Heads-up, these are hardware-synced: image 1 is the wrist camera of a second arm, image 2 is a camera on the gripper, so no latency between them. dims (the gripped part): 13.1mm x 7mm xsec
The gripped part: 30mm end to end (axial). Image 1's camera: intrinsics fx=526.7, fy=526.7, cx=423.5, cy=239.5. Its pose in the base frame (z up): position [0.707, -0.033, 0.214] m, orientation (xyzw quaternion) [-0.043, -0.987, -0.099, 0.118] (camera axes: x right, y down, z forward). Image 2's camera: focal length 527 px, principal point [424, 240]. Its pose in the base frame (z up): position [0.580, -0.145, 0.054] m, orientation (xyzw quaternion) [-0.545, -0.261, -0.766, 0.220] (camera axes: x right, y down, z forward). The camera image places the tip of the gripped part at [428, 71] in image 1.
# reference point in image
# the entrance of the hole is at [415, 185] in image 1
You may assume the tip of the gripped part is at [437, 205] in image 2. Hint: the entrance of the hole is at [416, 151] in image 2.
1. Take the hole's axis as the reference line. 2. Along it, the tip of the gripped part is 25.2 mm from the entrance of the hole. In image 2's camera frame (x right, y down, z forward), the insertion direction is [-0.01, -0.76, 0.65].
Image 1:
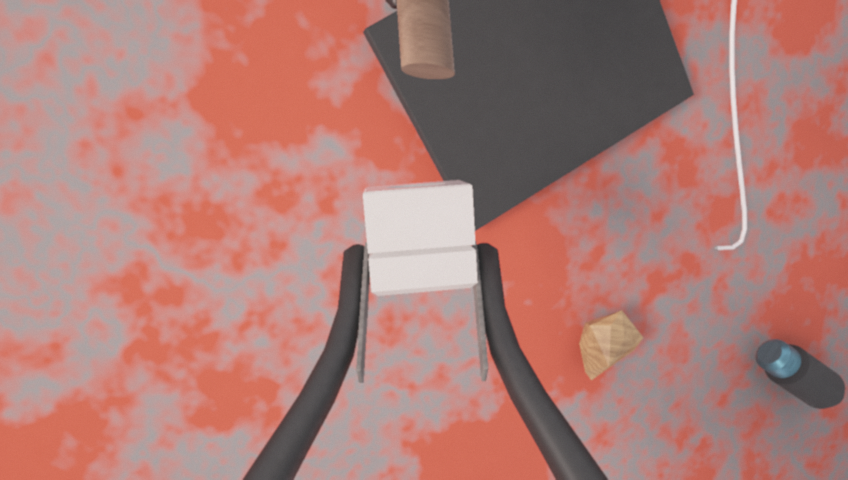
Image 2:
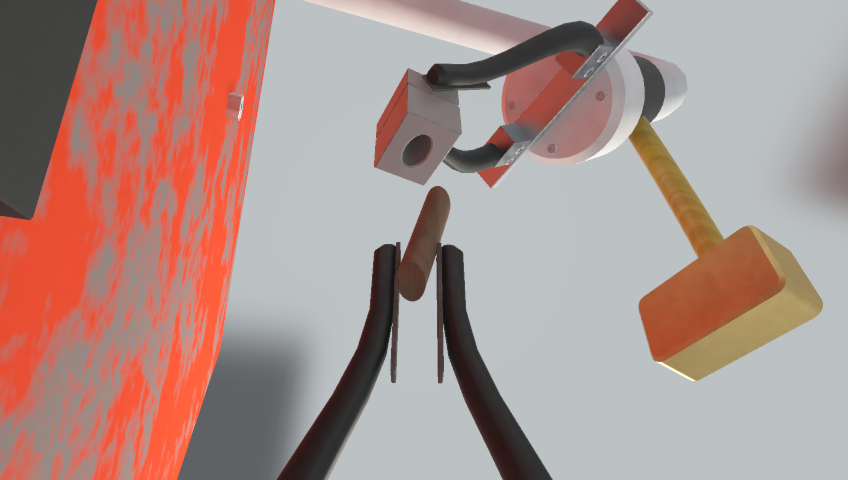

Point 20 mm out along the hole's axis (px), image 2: [417, 197]
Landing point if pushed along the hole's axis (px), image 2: [435, 146]
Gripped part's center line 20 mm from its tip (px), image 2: [420, 253]
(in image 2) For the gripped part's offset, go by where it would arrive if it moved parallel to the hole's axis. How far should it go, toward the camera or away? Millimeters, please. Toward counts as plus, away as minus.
-2.0 mm
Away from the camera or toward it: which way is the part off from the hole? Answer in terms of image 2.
toward
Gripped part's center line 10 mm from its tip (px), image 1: [425, 29]
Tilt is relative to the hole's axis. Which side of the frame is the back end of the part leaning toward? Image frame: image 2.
Left
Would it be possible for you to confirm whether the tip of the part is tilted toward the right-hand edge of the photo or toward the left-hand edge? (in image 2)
It is tilted toward the right-hand edge.
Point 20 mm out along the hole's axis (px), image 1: [409, 98]
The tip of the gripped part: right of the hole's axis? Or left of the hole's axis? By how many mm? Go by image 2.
5.7 mm right
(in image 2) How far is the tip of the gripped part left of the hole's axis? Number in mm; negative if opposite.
-5.7
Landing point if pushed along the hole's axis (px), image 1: [435, 185]
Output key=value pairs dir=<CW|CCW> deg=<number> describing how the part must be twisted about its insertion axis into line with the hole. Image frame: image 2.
dir=CW deg=26.8
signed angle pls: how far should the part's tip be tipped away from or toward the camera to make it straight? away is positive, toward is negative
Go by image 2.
-8.9°
